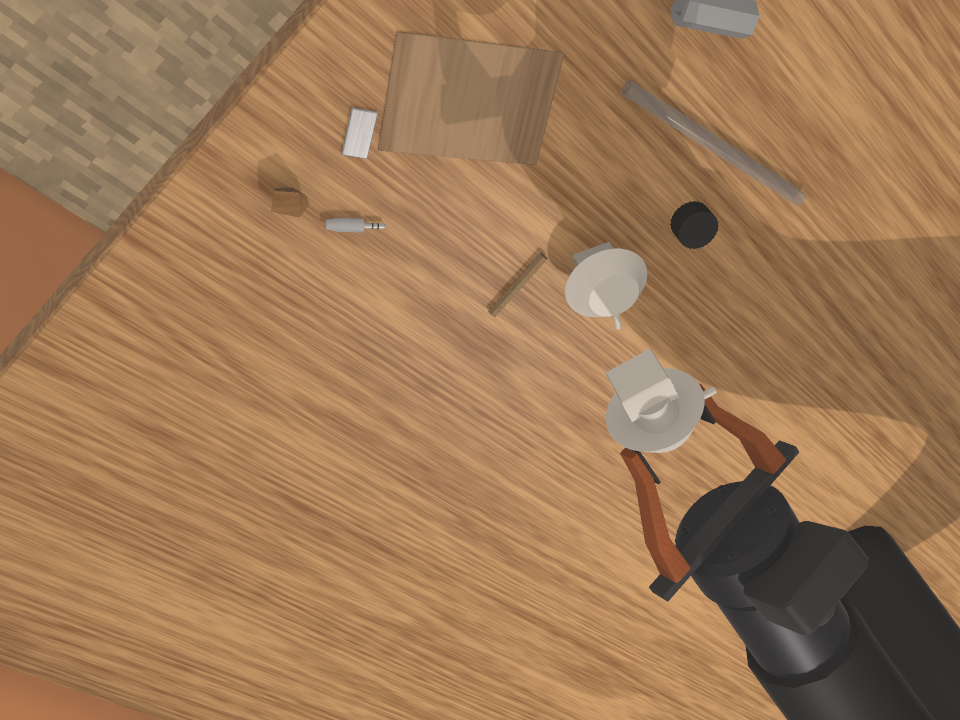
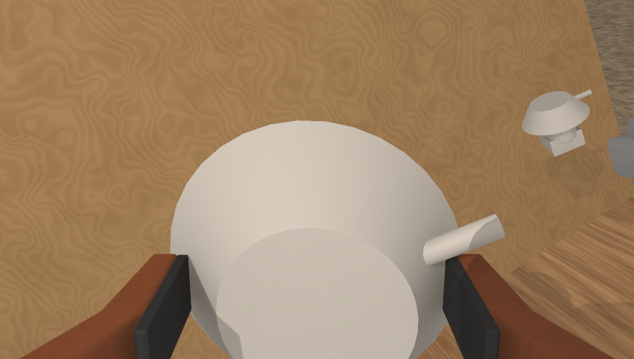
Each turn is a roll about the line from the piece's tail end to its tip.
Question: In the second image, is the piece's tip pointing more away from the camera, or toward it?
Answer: away
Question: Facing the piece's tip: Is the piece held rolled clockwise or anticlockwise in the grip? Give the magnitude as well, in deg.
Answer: clockwise, 25°
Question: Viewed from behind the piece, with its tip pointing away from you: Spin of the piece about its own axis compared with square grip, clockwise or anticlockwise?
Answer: anticlockwise
